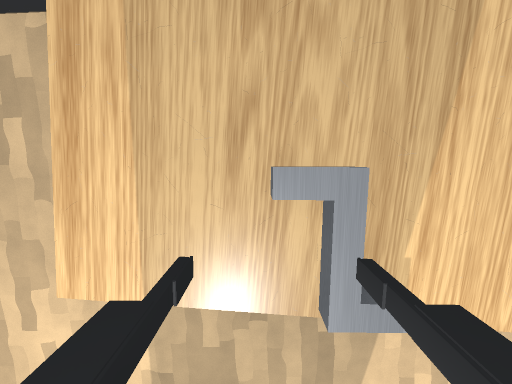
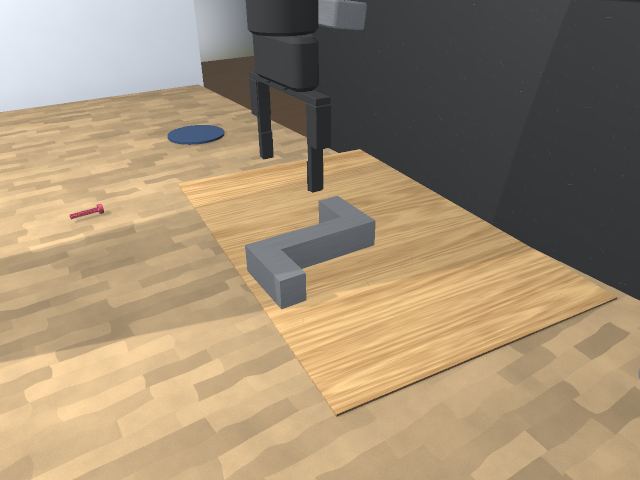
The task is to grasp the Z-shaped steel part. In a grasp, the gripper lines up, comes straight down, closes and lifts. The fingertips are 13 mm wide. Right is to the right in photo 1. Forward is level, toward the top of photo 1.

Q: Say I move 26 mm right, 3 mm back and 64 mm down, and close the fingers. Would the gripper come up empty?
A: No.

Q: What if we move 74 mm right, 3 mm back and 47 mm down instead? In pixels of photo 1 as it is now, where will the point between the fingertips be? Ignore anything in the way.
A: (366, 244)

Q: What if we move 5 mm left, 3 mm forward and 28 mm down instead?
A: (265, 245)

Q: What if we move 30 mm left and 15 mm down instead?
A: (225, 256)

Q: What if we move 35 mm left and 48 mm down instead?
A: (226, 239)

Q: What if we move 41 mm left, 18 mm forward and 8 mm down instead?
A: (206, 233)

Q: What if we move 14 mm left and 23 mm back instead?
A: (251, 303)
